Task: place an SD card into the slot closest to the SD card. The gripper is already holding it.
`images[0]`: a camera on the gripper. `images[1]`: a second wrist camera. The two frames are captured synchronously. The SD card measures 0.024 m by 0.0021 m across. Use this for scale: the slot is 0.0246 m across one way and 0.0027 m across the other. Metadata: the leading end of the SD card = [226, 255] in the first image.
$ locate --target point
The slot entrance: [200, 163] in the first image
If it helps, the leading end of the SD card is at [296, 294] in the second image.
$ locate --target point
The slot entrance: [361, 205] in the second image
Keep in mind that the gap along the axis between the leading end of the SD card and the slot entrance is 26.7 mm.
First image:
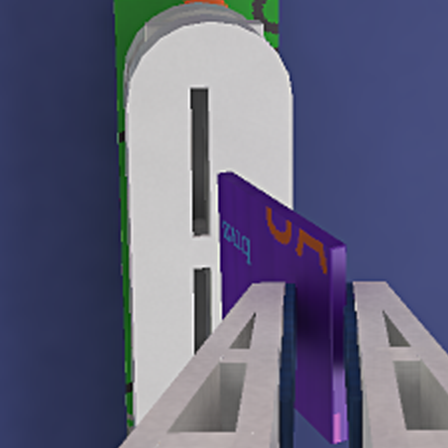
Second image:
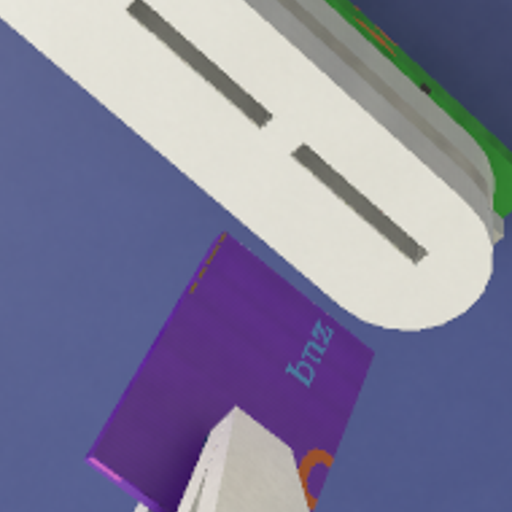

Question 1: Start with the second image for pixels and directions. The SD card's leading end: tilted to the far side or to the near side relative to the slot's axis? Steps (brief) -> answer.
If it were straight, the SD card would be seen about 37° from end-on
It's seen about 52° from end-on
Its tail end leans 52 - 37 = 15° to the far side, so its leading end points to the near side
=> near side
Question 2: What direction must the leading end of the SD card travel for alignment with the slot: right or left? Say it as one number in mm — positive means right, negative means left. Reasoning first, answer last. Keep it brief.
Leading end at [296, 294], slot at [361, 205]
Gap along the axis ≈ 26.7 mm
Pushed straight in, it lands at [329, 185]
Its miss has a component of 35.8 px left
Scale that way ≈ 7.03 px/mm
Offset = 35.8 / 7.03 = 5.1 mm
=> 5.1
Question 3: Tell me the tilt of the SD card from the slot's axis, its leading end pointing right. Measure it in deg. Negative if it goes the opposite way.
8
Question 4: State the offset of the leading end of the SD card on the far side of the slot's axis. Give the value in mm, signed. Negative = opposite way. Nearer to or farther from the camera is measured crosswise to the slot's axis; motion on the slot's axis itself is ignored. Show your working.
The second image: leading end at [296, 294], slot at [361, 205]
The first image: leading end at [226, 255], slot at [200, 163]
Let g be the gap along the axis, d the offset away from the second image's camera, and s the offset to the right in the second image
s ≈ -5.1 mm
In the second image it looks 12.2 mm out along the axis: 0.52 g + 0.85 d + 0.03 s = 12.2
In the first image it looks -0.5 mm across the axis (right is positive): 0.97 d - 0.23 s = -0.5
Solving: g = 26.6 mm, d = -1.7 mm
=> -1.7
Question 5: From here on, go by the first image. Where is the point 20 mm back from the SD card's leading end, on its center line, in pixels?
[291, 308]
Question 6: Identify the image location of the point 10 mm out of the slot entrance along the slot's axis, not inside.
[206, 182]
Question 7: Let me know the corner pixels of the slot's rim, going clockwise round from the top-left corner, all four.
[190, 88], [207, 88], [209, 235], [192, 236]
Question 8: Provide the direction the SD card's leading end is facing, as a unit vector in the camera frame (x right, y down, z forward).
[-0.47, -0.18, 0.87]
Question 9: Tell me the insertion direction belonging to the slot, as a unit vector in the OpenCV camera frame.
[-0.19, -0.21, 0.96]
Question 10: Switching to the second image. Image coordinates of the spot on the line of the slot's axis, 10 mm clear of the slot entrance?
[352, 242]
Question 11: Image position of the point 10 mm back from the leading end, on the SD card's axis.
[266, 358]
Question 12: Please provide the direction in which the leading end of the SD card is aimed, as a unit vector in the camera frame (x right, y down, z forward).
[0.31, -0.59, 0.74]
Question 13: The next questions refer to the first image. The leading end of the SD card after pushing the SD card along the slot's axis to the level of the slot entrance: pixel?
[207, 194]
